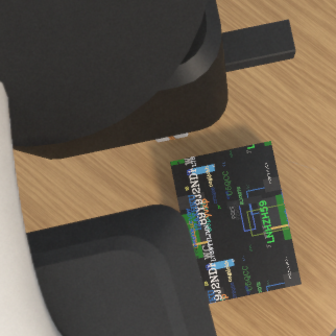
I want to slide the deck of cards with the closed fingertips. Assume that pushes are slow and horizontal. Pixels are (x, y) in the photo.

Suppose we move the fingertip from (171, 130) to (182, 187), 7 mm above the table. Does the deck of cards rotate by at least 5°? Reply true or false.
true
